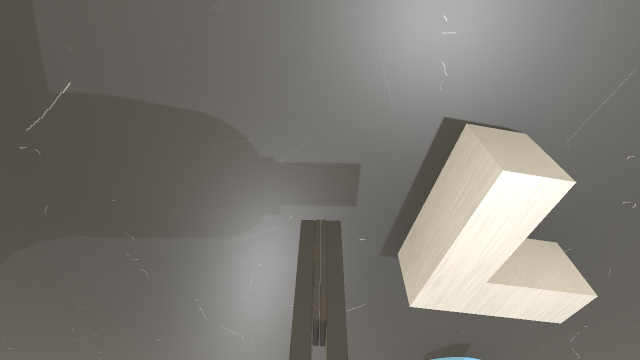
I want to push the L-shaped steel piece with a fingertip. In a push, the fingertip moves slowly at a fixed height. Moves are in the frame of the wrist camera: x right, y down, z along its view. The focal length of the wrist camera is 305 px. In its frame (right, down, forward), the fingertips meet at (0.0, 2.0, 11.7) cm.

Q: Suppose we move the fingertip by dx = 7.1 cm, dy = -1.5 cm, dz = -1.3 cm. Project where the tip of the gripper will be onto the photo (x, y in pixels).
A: (527, 197)

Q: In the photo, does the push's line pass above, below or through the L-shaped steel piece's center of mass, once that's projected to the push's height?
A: Above it

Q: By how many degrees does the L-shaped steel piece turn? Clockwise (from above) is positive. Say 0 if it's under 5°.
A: 29
